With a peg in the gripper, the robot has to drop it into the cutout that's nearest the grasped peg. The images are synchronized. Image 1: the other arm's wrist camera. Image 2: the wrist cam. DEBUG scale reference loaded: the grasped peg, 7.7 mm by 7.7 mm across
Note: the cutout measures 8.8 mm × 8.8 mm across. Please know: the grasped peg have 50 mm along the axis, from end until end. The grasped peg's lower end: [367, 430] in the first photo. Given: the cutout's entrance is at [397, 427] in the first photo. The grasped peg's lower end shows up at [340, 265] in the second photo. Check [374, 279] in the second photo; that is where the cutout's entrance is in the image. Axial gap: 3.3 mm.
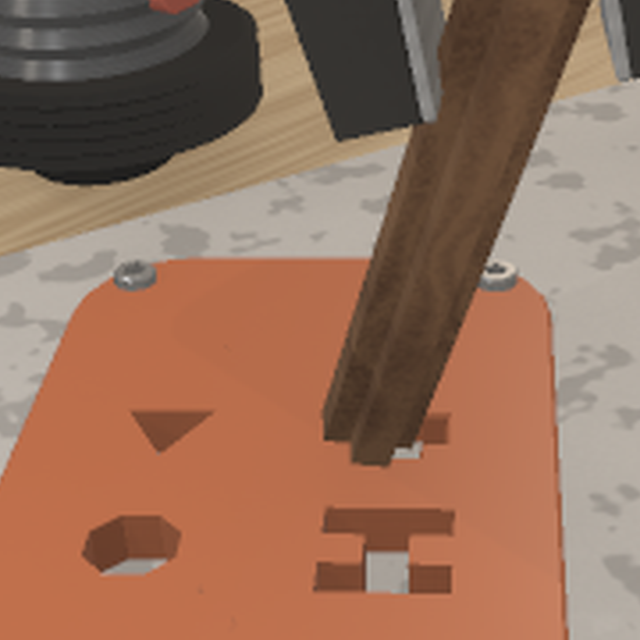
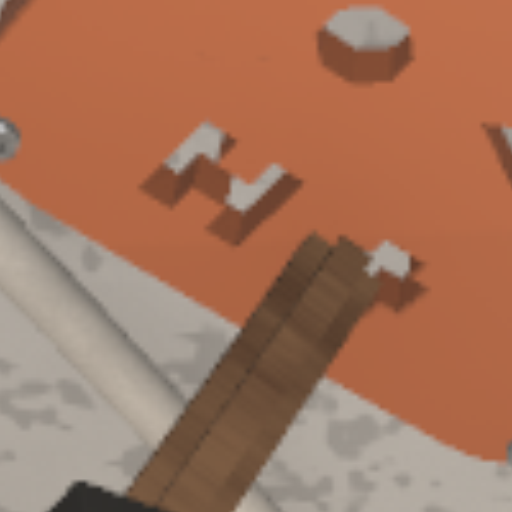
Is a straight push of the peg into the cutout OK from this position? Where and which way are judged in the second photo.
No. Swing the peg's rear end 21° right and 6° to the near side, pivoting on its tip. Twist it 9° clockwise, as seen from its rear end. Move the peg 3.2 mm right and 4.7 mm to the far side. Then push it straight in.
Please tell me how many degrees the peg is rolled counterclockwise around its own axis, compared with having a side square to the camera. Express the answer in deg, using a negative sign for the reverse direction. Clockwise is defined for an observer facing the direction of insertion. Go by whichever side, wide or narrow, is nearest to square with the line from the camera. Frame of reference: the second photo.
-6
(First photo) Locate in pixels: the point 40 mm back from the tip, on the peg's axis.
[503, 50]
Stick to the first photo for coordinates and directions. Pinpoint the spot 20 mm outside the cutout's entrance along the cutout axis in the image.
[392, 225]
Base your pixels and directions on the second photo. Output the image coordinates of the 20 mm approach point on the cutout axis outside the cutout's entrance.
[353, 448]
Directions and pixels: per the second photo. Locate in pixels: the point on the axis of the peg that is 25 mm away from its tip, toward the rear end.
[199, 473]
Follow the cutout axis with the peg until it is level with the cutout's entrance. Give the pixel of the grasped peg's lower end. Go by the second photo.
[343, 239]
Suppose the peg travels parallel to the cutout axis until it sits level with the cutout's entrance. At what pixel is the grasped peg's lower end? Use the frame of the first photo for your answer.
[368, 461]
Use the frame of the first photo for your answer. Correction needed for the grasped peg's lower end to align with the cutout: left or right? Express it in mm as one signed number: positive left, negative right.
-2.6
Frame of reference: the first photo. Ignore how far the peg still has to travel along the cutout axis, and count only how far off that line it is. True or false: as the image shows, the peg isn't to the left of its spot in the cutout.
False
